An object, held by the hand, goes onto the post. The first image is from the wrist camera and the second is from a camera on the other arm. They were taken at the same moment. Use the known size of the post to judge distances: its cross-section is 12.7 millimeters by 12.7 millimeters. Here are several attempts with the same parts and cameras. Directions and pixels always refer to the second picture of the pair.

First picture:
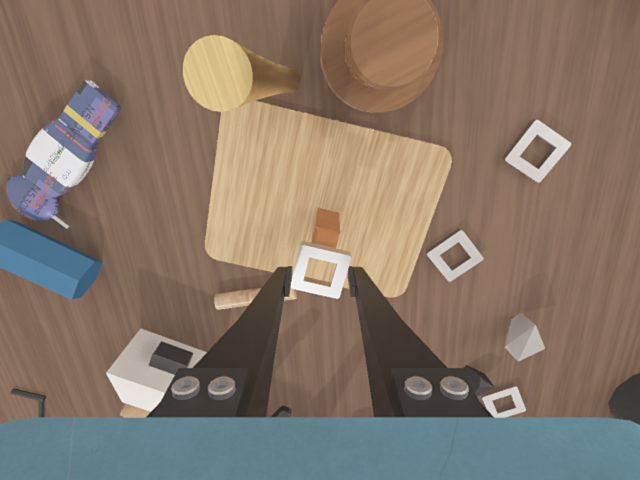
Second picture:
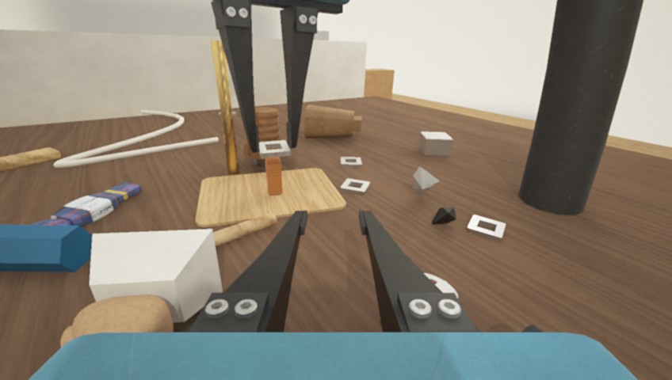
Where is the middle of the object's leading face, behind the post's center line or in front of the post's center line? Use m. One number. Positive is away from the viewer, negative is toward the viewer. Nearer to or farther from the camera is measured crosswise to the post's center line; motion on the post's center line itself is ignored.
-0.0095
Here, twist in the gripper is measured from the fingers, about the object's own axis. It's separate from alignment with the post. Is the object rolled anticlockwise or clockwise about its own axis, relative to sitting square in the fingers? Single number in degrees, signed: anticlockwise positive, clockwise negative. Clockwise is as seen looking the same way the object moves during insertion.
-12.9
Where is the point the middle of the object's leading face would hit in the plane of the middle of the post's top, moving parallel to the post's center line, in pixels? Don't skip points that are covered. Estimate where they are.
(274, 161)
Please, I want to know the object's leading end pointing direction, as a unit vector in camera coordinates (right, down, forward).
[-0.03, 0.87, 0.50]

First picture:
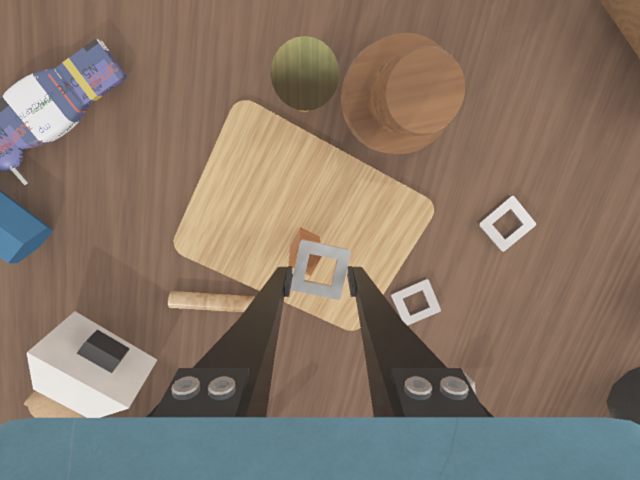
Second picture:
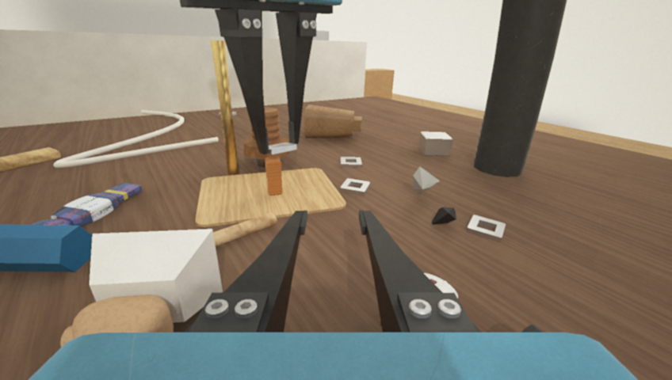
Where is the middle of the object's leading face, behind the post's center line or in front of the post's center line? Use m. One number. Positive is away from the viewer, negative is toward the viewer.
+0.0031
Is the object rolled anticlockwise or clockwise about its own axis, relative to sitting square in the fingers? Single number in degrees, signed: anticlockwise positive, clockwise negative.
-12.4
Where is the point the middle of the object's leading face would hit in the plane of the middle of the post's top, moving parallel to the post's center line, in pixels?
(280, 156)
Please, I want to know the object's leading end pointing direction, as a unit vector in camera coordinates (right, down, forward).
[0.11, 0.95, 0.29]

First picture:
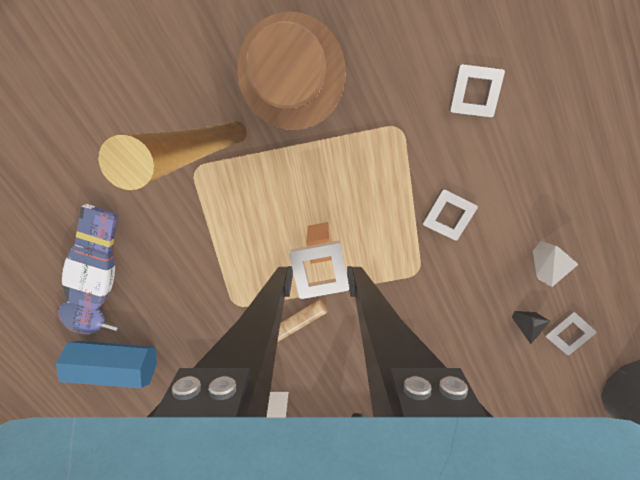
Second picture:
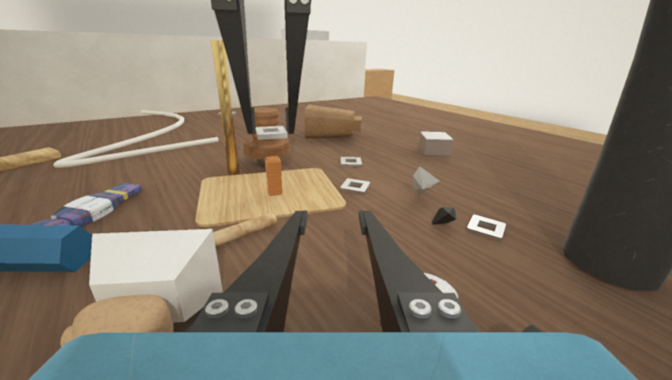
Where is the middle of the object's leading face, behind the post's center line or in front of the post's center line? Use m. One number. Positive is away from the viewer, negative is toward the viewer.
0.0000
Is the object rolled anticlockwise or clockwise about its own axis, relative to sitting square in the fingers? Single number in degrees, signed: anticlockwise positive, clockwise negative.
+11.2
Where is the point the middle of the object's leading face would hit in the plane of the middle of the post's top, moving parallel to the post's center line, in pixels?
(272, 157)
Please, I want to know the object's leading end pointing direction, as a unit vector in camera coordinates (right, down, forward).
[-0.03, 0.91, 0.42]

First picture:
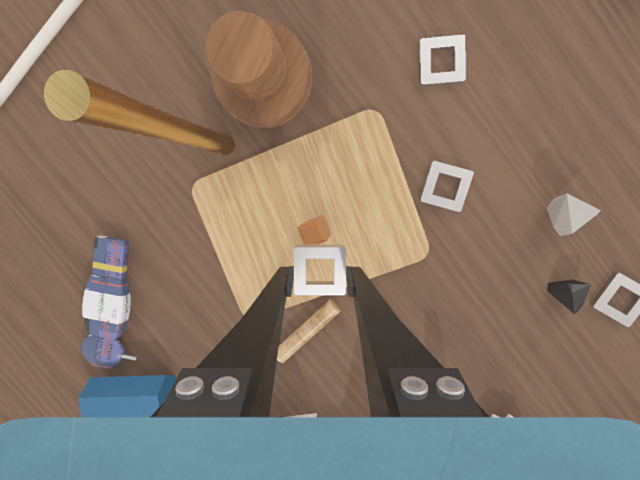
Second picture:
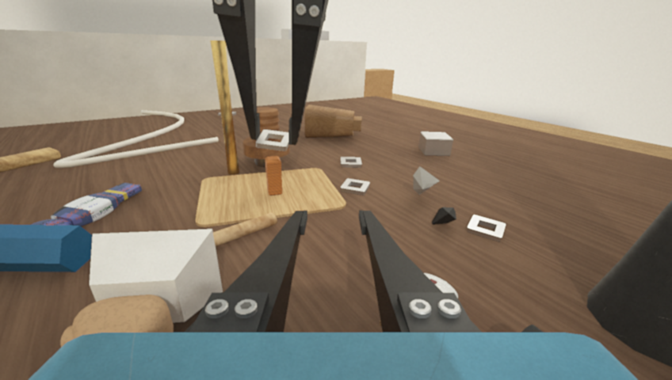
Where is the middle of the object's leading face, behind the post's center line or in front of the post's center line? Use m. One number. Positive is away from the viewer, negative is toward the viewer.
-0.0150
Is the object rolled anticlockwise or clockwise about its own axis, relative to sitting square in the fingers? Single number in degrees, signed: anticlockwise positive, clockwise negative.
0.0
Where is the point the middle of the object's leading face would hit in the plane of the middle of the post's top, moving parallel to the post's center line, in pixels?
(275, 163)
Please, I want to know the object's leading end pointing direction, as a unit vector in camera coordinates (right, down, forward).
[-0.10, 0.80, 0.59]

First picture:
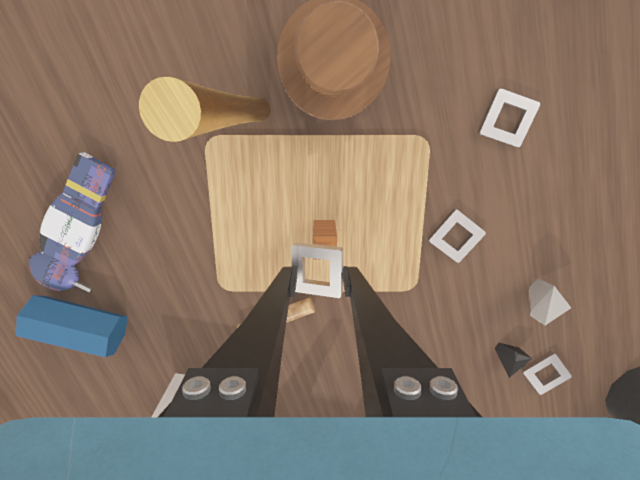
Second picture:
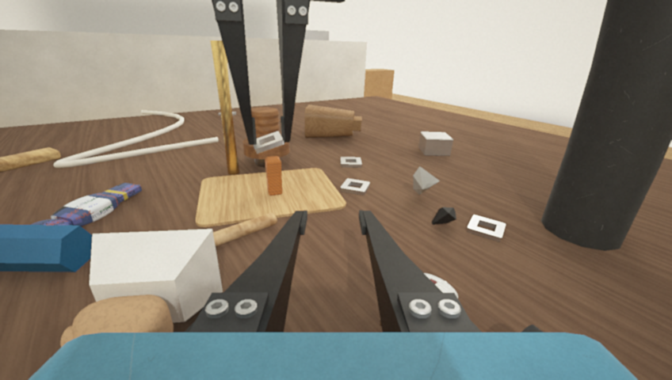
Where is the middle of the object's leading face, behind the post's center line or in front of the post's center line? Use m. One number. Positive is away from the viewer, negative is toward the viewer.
-0.0046
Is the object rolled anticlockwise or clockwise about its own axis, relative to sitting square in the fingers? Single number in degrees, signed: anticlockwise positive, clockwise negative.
+0.3
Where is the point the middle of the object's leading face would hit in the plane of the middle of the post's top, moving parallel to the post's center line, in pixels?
(269, 159)
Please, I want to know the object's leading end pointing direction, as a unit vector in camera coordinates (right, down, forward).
[0.24, 0.82, 0.52]

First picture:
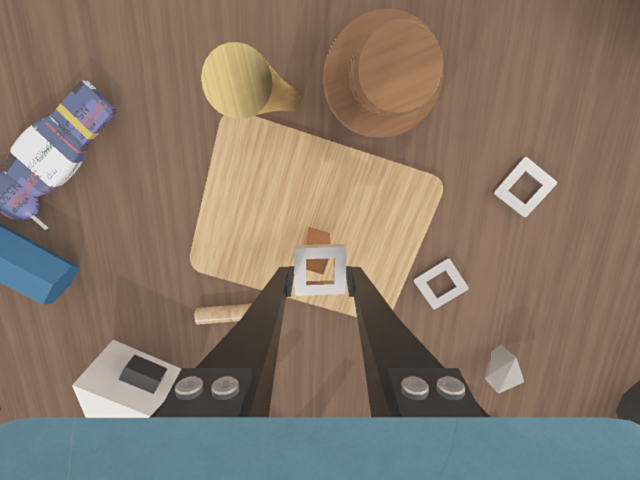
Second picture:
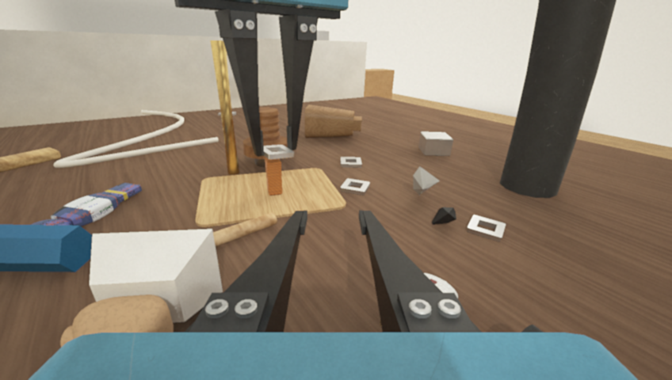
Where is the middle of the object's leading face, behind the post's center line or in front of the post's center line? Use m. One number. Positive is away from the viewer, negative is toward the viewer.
-0.0007
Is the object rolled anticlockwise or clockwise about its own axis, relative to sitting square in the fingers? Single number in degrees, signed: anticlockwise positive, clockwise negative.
0.0
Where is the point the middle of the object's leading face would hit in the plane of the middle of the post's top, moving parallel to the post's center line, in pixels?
(275, 158)
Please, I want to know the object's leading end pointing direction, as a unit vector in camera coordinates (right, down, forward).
[-0.11, 0.91, 0.39]
